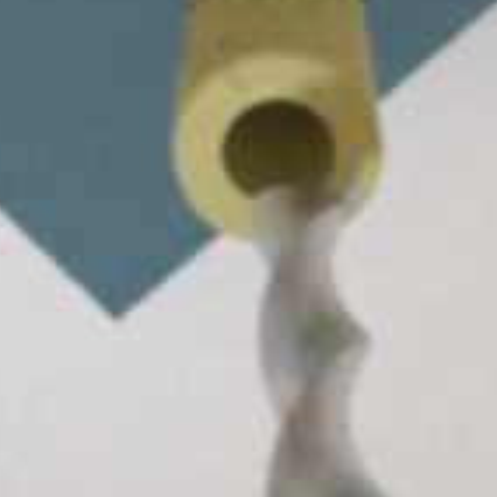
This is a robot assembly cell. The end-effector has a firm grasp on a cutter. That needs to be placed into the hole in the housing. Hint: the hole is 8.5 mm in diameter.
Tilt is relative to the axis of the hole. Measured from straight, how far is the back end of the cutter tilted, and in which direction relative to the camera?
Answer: 5°, away from the camera
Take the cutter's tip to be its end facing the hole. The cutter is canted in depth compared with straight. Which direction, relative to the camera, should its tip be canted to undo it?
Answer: Away from the camera
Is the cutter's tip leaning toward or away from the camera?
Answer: It's leaning toward the camera.
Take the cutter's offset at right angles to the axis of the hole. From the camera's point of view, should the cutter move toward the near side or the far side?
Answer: Toward the near side.
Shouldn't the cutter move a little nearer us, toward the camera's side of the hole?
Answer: Yes
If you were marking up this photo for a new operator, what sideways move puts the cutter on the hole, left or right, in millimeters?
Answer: Left, 1.6 mm
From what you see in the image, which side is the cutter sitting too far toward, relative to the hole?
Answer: The right
